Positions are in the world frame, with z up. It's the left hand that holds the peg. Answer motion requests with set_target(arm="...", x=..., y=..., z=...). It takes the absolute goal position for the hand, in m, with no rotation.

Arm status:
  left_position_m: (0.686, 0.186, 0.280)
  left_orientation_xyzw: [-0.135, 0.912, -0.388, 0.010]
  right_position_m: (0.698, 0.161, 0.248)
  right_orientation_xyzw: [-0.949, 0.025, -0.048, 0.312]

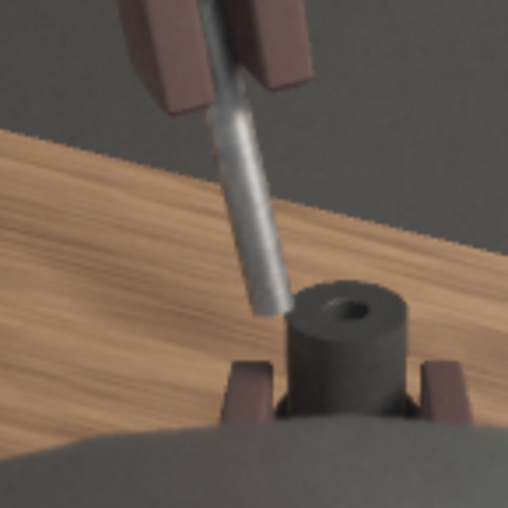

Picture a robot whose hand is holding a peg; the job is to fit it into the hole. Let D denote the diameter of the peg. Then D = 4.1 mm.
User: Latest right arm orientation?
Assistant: [-0.949, 0.025, -0.048, 0.312]
